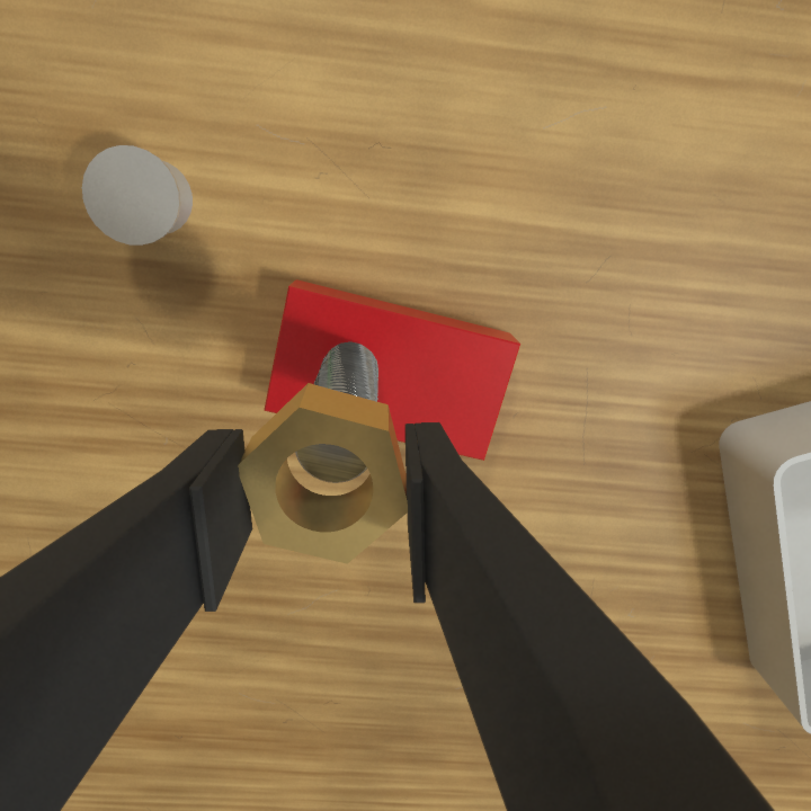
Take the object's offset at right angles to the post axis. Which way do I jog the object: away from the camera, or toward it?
toward
